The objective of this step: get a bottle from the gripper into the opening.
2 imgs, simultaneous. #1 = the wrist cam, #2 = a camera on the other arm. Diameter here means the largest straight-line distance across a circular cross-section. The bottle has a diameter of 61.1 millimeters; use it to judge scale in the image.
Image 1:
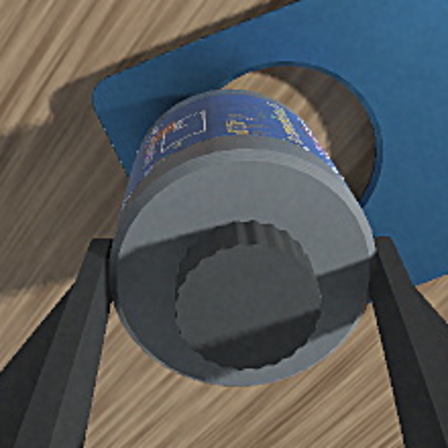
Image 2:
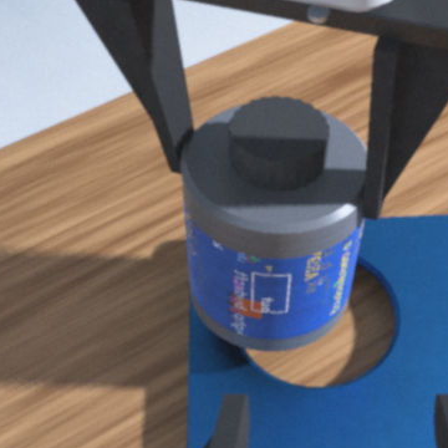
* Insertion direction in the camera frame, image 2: [0.00, 0.53, 0.85]

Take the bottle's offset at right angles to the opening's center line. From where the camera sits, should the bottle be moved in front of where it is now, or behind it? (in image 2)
in front
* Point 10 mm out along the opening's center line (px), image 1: (286, 173)
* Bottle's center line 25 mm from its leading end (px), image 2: (272, 245)
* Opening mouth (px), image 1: (283, 160)
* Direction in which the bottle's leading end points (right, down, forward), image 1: [0.00, -0.31, 0.95]
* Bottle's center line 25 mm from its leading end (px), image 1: (234, 213)

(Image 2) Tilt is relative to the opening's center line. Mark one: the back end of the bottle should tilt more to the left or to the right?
left

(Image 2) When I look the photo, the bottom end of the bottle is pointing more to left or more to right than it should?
left
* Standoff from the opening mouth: 12 mm
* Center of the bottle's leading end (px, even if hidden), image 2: (269, 289)
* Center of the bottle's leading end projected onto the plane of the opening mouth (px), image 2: (270, 305)
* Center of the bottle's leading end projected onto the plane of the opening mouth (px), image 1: (228, 167)
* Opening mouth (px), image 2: (315, 312)
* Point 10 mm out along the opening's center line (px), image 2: (316, 299)
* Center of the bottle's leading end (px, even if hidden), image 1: (229, 182)

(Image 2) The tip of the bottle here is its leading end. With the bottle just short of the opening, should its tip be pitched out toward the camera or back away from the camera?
Back away from the camera

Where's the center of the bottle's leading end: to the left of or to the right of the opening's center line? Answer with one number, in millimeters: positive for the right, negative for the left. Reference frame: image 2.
-18

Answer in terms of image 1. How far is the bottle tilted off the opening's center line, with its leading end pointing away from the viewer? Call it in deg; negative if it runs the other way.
5

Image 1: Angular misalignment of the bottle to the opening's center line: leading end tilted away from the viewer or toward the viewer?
Away
